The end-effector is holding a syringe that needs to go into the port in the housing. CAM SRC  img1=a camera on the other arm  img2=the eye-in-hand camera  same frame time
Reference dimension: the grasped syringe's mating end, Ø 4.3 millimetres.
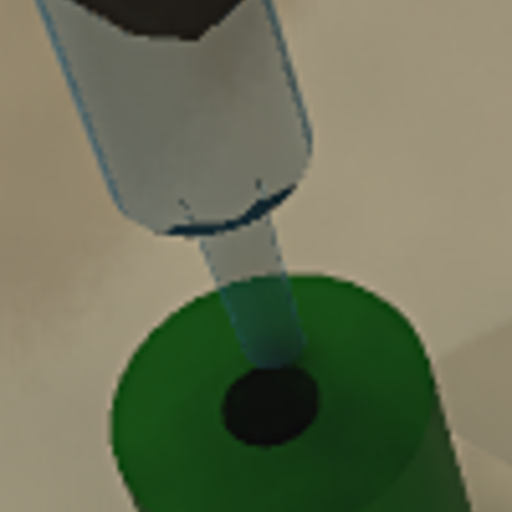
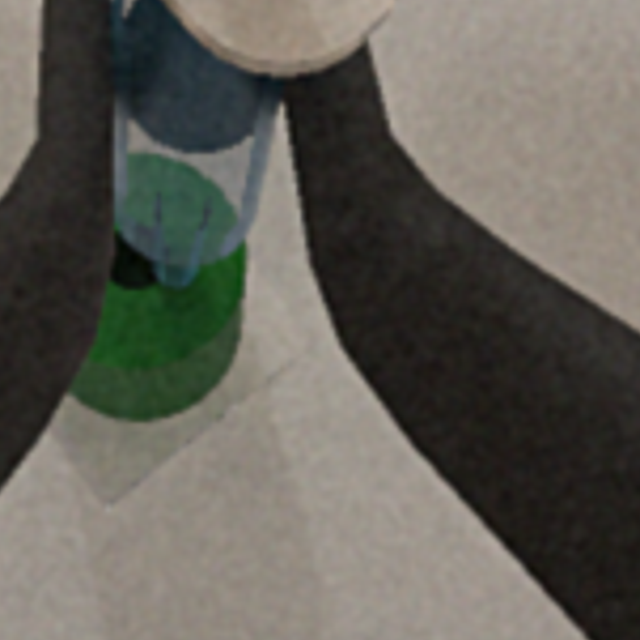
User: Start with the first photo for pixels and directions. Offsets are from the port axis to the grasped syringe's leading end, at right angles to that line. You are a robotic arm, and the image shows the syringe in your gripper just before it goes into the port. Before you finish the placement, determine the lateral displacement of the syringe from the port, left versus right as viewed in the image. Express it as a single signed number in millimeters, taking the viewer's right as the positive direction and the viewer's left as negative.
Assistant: +1 mm

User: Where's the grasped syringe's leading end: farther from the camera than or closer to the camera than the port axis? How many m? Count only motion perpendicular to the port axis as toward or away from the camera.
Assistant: Farther, 0.003 m

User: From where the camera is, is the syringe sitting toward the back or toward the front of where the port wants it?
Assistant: back

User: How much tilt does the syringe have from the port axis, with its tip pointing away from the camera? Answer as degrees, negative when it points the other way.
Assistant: -2
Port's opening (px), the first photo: (271, 404)
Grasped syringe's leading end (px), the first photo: (274, 345)
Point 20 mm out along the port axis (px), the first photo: (191, 184)
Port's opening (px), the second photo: (135, 257)
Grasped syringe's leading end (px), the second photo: (175, 267)
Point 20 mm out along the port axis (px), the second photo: (129, 164)
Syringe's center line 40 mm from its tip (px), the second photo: (200, 56)
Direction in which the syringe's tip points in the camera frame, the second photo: [0.00, 0.50, 0.86]
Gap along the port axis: 0.001 m
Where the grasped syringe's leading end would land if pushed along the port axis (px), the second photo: (175, 270)
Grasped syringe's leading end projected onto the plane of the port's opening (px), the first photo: (277, 354)
